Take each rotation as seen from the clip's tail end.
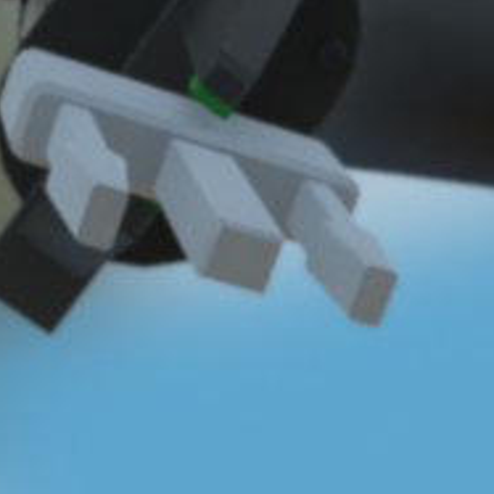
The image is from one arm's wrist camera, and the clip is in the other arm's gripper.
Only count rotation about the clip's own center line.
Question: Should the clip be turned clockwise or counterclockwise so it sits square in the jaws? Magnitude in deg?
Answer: Counterclockwise, 18 degrees
